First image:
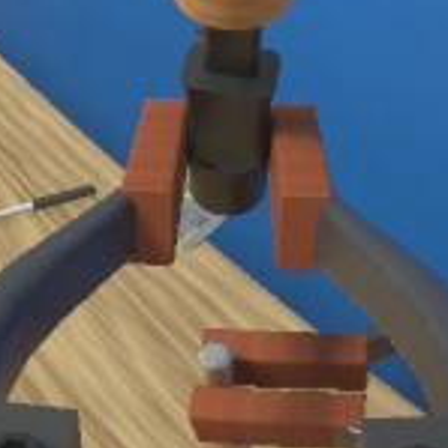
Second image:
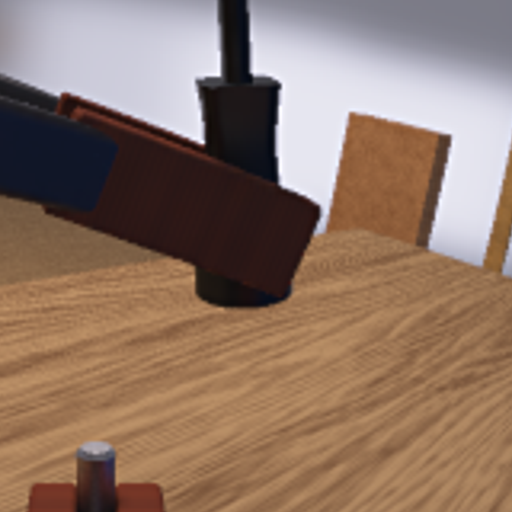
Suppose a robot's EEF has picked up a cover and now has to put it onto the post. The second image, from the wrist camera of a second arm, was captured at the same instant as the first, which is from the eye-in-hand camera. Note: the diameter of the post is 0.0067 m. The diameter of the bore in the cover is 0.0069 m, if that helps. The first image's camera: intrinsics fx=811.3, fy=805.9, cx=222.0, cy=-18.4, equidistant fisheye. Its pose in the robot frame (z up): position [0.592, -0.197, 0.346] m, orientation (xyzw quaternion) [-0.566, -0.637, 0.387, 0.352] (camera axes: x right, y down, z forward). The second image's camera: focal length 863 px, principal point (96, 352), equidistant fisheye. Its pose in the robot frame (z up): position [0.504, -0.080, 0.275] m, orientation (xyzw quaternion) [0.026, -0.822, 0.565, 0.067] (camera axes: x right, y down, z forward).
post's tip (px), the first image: (215, 352)
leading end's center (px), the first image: (227, 185)
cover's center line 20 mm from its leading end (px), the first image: (229, 119)
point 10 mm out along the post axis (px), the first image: (212, 328)
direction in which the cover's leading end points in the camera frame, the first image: [-0.01, 0.77, 0.64]
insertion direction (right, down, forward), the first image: [0.04, 0.82, 0.57]
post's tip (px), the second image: (95, 447)
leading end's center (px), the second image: (244, 292)
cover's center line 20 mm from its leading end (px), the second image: (240, 168)
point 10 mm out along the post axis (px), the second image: (95, 391)
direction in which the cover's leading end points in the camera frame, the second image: [0.08, 0.92, 0.39]
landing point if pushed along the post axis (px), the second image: (234, 447)
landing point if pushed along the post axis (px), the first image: (231, 262)
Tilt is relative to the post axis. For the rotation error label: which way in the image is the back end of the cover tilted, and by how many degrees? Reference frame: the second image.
Left, 4°
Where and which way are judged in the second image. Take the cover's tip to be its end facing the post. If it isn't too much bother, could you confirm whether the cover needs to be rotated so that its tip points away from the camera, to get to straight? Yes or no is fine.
No
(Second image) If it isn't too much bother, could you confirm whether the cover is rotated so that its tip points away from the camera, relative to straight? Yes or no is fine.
Yes
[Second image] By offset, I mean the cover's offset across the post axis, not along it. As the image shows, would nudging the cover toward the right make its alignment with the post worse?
Yes
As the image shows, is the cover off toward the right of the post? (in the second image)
Yes
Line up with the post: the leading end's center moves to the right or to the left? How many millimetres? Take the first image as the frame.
left, 5 mm
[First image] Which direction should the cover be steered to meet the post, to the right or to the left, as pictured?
It should be steered to the left.
